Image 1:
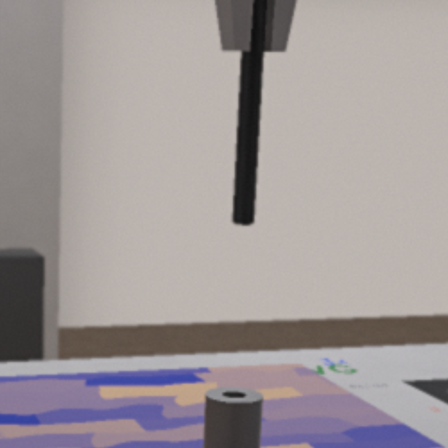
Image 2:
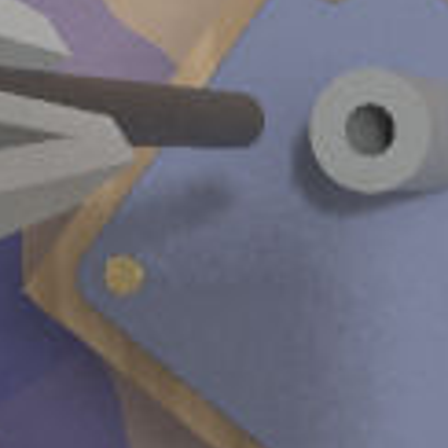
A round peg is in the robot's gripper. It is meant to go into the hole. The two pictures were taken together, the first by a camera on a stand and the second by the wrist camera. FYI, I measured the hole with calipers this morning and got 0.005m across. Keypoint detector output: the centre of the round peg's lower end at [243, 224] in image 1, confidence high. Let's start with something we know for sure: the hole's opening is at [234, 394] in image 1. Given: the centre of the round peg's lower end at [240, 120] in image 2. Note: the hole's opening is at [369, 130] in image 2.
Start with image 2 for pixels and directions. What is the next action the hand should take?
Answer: It's lined up and straight, so guide it straight in.
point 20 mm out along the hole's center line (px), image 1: [239, 297]
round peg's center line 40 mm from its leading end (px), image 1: [254, 10]
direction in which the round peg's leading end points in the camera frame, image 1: [-0.04, 0.97, 0.23]
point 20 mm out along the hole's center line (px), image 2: [301, 125]
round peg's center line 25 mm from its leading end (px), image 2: [107, 111]
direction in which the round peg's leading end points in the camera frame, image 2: [0.18, 0.00, 0.98]
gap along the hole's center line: 34 mm
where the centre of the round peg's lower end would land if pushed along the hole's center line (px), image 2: [369, 129]
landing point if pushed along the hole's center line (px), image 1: [234, 394]

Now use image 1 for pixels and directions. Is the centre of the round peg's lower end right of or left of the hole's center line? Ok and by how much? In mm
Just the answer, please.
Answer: 0 mm
